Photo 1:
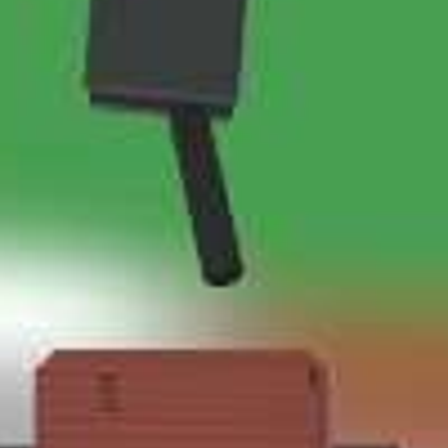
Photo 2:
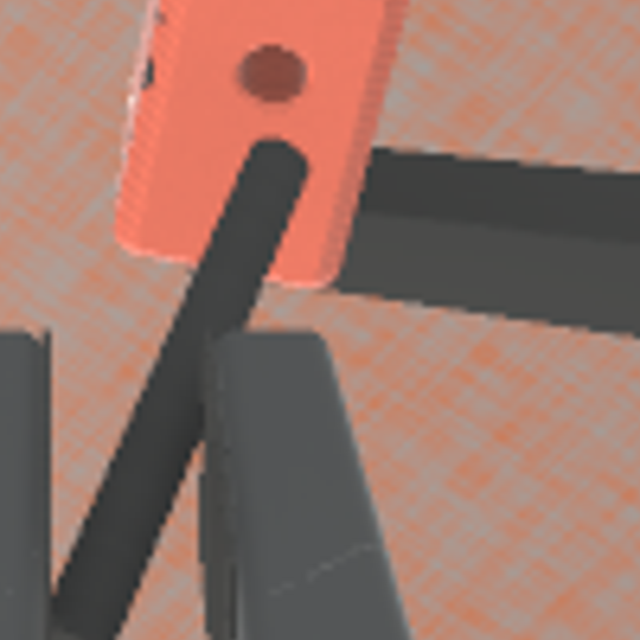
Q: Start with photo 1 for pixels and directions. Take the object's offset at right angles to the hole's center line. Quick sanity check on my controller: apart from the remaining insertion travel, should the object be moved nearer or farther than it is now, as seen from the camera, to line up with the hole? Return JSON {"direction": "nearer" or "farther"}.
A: {"direction": "farther"}
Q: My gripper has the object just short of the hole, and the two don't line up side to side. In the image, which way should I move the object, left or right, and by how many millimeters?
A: Right, 1.2 mm
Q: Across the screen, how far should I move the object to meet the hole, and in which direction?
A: 1.2 mm to the right
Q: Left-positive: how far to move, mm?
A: -1.2 mm
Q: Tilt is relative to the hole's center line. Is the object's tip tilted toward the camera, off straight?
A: Yes.
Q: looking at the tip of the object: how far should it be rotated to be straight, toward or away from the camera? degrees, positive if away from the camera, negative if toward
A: +17°
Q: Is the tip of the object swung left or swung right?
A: It's swung right.
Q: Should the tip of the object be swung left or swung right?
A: It should be swung left.
